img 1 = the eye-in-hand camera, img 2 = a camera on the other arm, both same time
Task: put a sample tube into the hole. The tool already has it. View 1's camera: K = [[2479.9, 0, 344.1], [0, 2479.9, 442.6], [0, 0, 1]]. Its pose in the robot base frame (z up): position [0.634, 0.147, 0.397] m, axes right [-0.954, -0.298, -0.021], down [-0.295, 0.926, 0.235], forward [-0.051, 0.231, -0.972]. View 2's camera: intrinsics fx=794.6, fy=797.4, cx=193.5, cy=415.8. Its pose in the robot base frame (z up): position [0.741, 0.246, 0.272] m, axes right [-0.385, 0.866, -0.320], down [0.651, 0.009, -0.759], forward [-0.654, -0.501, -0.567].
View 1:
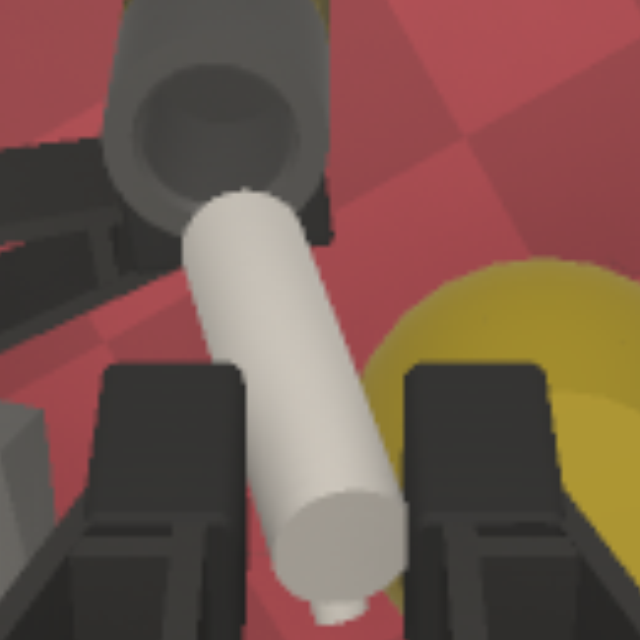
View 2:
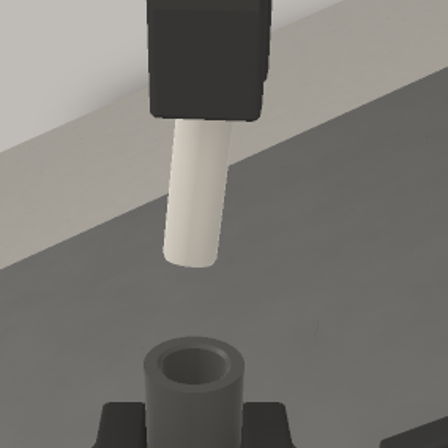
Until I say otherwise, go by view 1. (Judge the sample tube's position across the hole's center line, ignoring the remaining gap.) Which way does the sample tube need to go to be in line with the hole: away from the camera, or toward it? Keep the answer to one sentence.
It needs to go away from the camera.

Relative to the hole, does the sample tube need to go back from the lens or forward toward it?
Back from the lens, 1 mm.

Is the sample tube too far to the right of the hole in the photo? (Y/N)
Y

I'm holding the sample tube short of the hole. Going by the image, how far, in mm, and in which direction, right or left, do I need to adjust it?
2 mm, left

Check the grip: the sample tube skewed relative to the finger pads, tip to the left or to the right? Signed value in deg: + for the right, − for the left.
-11.8

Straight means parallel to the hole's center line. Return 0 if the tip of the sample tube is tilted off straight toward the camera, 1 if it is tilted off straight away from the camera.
0

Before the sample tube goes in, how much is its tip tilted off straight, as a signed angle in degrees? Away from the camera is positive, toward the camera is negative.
-4.0°
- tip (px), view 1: (239, 238)
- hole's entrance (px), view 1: (215, 141)
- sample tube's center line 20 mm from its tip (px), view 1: (292, 396)
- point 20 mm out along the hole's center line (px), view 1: (205, 258)
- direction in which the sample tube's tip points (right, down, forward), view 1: [-0.21, -0.59, 0.78]
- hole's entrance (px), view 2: (194, 363)
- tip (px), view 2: (189, 260)
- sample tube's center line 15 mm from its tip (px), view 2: (199, 168)
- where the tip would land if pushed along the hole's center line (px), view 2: (189, 355)
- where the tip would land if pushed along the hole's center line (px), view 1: (246, 128)
